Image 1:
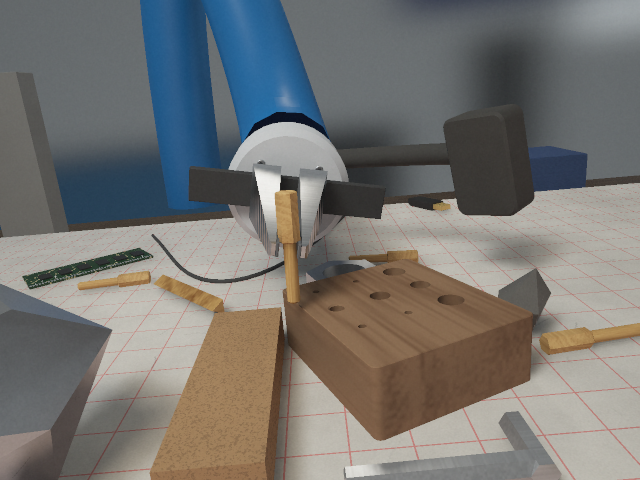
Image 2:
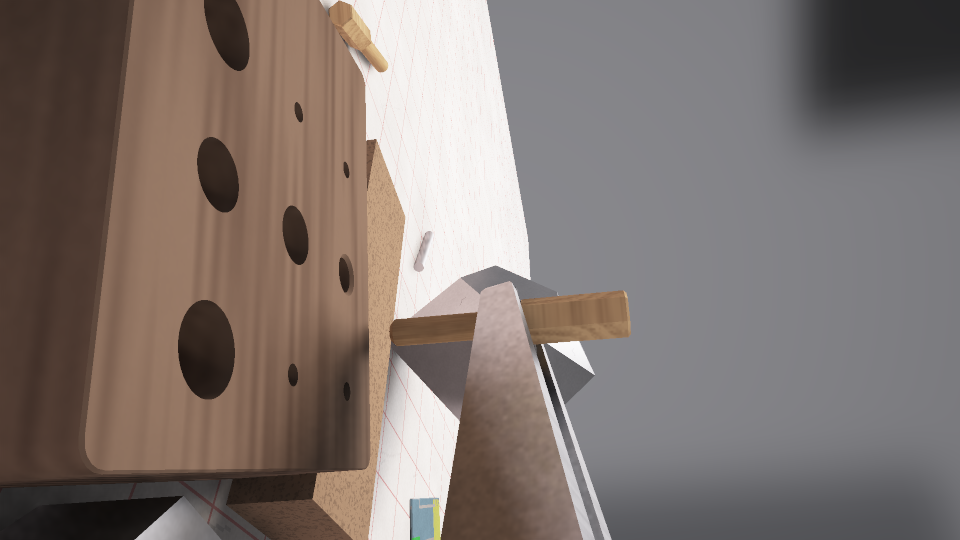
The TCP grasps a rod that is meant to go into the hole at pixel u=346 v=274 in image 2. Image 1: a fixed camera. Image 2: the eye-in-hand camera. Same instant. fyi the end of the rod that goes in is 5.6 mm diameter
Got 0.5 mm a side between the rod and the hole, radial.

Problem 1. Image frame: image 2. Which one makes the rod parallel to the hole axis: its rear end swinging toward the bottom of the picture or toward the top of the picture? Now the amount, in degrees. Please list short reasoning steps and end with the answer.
Tip at (392,333)
30 mm back along its center line: (535,321)
If it were straight, that would be at (535,318)
The difference has a component of 2.0 px toward the bottom of the picture
At about 4.98 px/mm, that's 2.0 / 4.98 = 0.4 mm
Its rear end leans asin(0.4 / 30) = 1° that way, so its tip points toward the top of the picture
So: 1 degree up
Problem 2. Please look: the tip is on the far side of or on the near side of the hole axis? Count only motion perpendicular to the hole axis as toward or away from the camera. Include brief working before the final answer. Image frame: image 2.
Image 2: tip at (392,333), hole at (346,274)
Image 1: tip at (294,302), hole at (336,307)
Let g be the gap along the axis, d the offset away from image 2's camera, and s the offset downward in image 2
s ≈ 12.4 mm
In image 2 it looks 7.8 mm out along the axis: 0.94 g + 0.34 d - 0.02 s = 7.8
In image 1 it looks -18.3 mm across the axis (right is positive): -0.76 d - 0.66 s = -18.3
Solving: g = 3.7 mm, d = 13.3 mm
So: far side
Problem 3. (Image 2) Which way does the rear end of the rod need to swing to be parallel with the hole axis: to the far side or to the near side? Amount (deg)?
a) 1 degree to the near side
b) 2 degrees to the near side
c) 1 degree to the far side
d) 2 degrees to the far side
d
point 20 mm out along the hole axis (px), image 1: (333,263)
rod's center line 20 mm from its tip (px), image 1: (290,257)
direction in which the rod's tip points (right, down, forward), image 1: [0.06, 0.97, 0.24]
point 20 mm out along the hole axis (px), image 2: (450,263)
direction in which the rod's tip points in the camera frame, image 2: [-0.98, 0.10, 0.18]
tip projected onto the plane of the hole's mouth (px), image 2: (374,334)
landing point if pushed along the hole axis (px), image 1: (295,310)
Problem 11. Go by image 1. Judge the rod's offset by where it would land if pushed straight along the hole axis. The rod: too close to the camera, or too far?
Too far
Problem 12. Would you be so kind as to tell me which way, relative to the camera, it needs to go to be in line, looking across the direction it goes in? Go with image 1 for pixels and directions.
Toward the camera
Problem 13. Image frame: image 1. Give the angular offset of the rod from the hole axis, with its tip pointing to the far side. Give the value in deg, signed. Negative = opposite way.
-2
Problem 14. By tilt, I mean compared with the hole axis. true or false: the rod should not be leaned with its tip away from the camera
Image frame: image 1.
false
